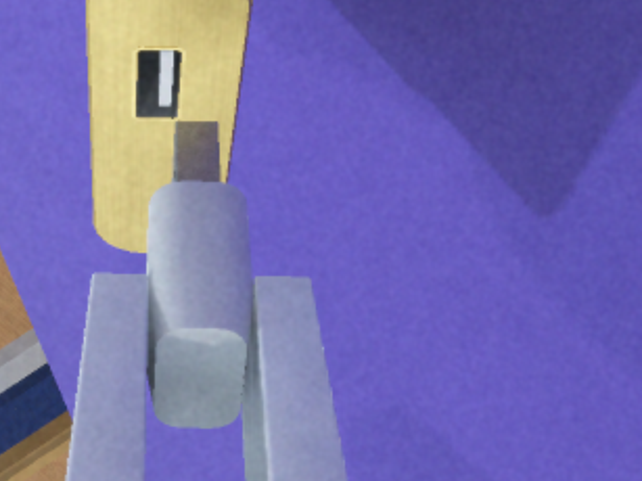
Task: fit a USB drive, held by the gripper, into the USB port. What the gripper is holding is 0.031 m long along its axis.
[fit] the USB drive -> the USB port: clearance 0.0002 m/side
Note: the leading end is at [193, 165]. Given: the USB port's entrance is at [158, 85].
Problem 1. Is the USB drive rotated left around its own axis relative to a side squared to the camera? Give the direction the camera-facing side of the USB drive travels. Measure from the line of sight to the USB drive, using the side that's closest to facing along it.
no
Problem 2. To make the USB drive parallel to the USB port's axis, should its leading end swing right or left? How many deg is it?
1° right
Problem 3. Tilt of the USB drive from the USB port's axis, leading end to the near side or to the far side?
far side
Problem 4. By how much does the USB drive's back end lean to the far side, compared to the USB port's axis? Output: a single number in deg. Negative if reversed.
-18
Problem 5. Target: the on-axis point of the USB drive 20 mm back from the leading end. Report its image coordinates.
[196, 295]
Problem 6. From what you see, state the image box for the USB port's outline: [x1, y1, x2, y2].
[135, 49, 182, 118]
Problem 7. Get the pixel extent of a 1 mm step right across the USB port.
9.0
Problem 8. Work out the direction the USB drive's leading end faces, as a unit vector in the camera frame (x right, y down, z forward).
[0.05, -0.74, 0.67]
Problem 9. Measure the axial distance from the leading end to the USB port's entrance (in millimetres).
11.4
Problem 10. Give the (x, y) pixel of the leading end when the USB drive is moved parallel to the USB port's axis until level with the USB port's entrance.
[194, 78]
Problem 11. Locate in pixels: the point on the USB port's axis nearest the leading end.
[156, 171]
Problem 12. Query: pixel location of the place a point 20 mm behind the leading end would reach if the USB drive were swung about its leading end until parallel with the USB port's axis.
[192, 333]
